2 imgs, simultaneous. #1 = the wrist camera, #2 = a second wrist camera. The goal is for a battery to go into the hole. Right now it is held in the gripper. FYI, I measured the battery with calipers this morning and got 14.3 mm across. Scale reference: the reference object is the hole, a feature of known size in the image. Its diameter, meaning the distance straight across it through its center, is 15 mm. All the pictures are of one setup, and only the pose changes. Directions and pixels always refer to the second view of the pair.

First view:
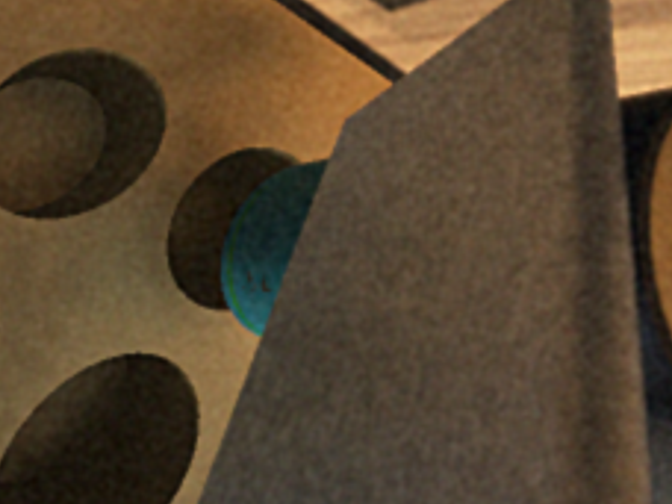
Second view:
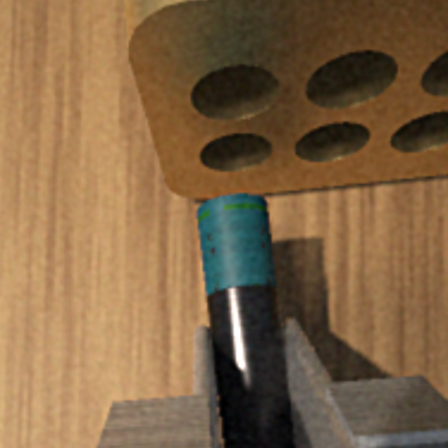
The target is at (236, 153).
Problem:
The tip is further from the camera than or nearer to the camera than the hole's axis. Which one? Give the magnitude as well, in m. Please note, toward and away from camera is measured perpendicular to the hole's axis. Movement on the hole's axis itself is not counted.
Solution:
0.0008 m nearer

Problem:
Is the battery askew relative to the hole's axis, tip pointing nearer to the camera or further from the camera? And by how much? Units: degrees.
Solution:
3° nearer

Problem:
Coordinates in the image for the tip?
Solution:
(231, 206)

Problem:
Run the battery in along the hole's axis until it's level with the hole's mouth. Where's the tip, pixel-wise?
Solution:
(226, 152)

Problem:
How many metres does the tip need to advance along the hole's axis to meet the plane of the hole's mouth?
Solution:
0.0111 m

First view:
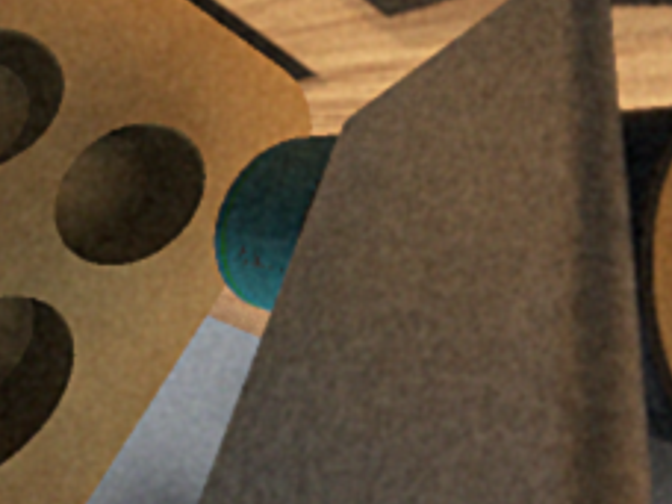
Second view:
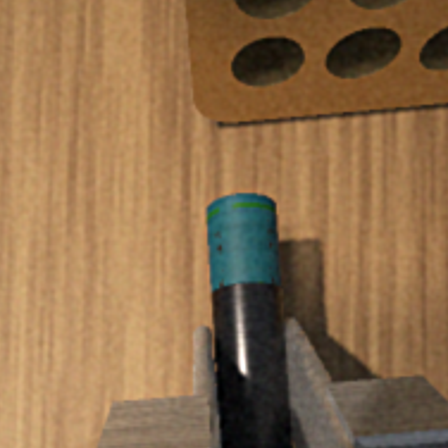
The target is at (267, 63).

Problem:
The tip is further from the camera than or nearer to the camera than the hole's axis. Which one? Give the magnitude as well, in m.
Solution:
0.0007 m further

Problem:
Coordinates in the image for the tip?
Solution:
(240, 207)

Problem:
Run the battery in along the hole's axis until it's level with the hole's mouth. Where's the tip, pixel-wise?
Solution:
(228, 72)

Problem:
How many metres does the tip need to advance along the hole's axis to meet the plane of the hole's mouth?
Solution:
0.0285 m
